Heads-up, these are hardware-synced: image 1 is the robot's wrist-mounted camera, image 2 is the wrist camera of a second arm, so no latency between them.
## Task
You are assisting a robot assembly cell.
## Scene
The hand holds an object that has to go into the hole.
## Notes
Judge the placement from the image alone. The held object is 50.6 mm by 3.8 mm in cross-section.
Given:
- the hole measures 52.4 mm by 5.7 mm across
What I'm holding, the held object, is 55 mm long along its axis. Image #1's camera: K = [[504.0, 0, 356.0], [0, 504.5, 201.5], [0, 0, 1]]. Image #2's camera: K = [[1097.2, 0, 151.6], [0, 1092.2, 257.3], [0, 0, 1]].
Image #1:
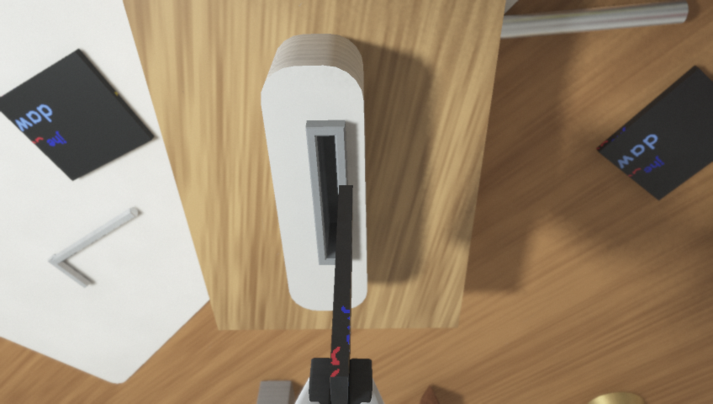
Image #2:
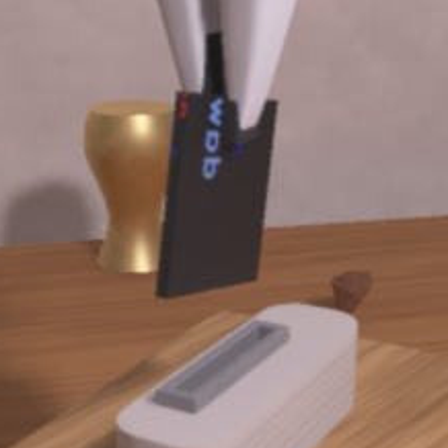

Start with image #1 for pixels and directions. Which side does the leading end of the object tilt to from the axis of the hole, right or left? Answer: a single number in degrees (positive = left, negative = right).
0

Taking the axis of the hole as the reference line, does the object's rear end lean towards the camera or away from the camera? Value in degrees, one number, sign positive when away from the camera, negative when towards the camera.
11

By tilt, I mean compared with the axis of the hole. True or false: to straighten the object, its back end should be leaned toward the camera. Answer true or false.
true

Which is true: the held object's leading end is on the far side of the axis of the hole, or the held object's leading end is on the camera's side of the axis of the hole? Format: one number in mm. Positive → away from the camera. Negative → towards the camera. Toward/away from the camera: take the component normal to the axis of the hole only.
-0.4

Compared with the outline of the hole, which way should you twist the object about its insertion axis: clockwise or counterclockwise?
Twist it counterclockwise.

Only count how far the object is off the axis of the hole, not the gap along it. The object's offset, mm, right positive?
5.9 mm

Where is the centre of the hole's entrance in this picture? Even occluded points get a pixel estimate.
[330, 203]

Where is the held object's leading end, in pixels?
[346, 240]

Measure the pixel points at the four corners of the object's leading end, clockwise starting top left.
[339, 184], [352, 184], [351, 284], [341, 284]

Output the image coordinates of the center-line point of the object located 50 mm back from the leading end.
[340, 401]

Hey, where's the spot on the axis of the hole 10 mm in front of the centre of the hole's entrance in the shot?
[328, 221]

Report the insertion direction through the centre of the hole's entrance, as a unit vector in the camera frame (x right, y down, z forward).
[0.01, -0.60, 0.80]

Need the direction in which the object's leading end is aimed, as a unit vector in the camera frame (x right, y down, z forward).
[0.01, -0.74, 0.67]

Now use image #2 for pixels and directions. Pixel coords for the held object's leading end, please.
[209, 288]

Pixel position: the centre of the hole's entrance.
[227, 355]

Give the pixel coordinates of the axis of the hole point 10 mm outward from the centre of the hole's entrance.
[227, 322]

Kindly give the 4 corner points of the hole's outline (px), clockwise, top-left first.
[171, 386], [258, 324], [275, 327], [190, 391]

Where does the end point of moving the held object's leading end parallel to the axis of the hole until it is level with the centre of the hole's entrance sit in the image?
[209, 351]

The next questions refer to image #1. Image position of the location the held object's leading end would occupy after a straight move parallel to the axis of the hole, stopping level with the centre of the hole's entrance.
[347, 203]

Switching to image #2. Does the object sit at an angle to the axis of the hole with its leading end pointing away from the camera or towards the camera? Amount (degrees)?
Towards, 10°

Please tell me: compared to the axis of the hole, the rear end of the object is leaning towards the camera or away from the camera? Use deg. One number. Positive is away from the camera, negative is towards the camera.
10
